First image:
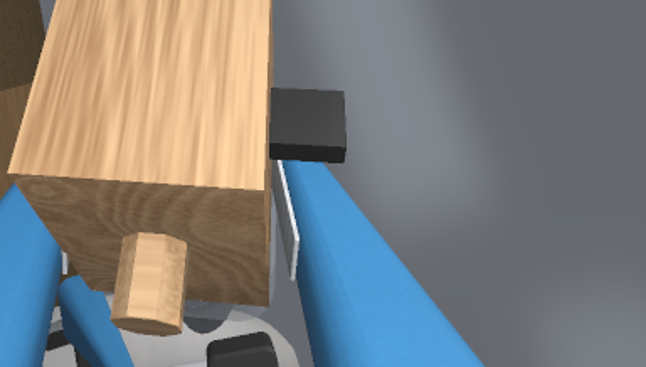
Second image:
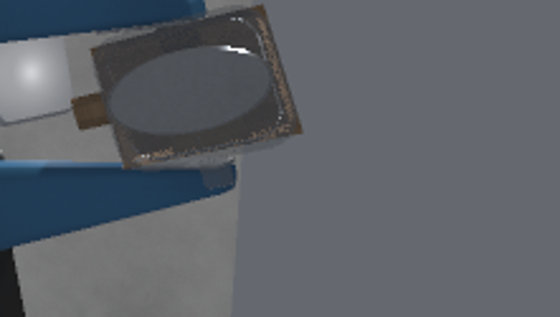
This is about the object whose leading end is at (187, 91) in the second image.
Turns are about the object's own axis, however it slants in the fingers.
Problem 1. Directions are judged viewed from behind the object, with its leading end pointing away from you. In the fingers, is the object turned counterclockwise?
No

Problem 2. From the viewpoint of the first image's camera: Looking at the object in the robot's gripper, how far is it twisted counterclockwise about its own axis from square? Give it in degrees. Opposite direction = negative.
-6
